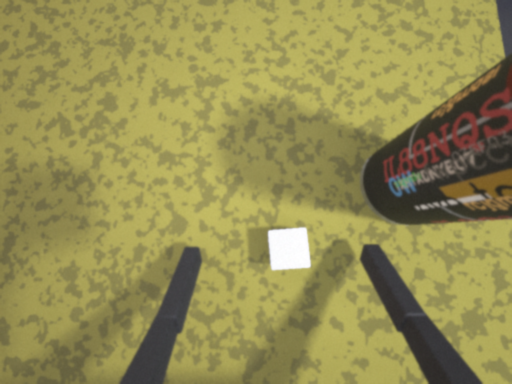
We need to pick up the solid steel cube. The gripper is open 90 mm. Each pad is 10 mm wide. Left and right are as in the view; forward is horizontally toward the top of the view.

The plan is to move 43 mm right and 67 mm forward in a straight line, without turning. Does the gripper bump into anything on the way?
Yes.
